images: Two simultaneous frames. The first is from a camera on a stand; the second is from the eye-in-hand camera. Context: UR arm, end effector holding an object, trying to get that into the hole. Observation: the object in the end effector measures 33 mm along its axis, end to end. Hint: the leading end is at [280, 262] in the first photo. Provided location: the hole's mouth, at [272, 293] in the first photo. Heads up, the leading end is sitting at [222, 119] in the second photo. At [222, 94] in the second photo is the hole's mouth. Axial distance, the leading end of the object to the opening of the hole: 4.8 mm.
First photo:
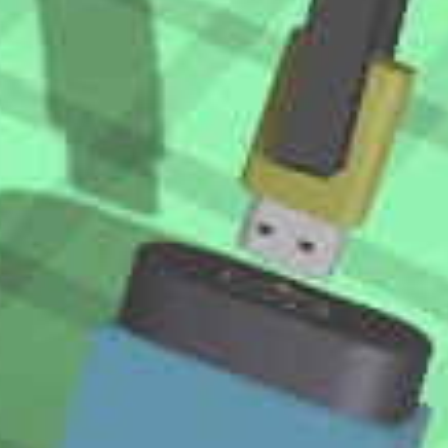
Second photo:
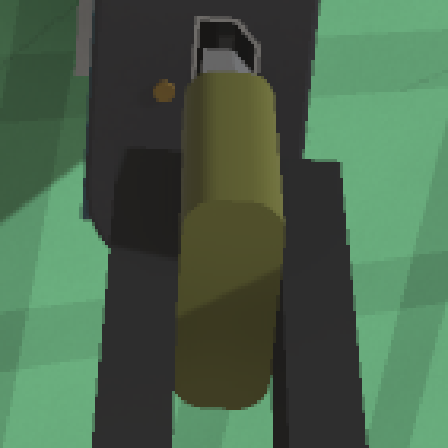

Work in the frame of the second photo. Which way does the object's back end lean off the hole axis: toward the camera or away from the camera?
Toward

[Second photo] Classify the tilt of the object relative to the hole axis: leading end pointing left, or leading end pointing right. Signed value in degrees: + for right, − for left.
0

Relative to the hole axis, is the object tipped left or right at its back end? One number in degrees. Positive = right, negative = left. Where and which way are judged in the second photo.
0

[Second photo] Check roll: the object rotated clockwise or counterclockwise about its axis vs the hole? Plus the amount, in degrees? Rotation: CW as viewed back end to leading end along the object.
0°
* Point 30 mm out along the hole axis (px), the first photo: [330, 97]
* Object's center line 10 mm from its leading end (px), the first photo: [302, 198]
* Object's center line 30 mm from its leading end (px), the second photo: [226, 288]
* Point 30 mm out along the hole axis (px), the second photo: [224, 268]
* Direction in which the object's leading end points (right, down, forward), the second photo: [-0.01, -0.37, 0.93]
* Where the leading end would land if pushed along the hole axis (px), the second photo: [222, 95]
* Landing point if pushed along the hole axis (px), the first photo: [271, 293]
